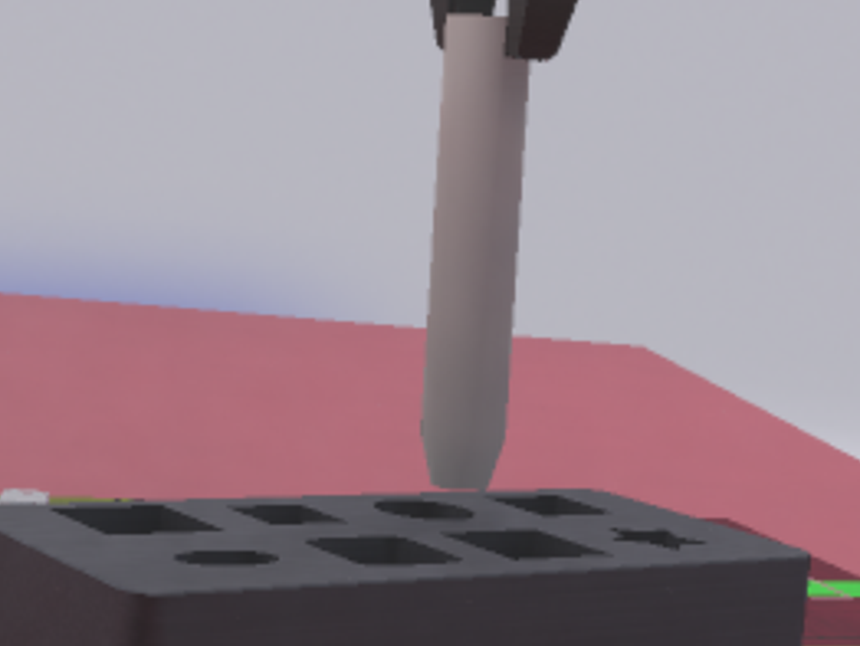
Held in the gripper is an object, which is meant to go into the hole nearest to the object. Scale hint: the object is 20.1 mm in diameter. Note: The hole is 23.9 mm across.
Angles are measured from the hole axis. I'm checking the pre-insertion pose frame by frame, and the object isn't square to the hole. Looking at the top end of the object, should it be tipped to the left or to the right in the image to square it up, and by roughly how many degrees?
To the right, about 2°
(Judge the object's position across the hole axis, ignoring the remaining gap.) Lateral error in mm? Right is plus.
8 mm
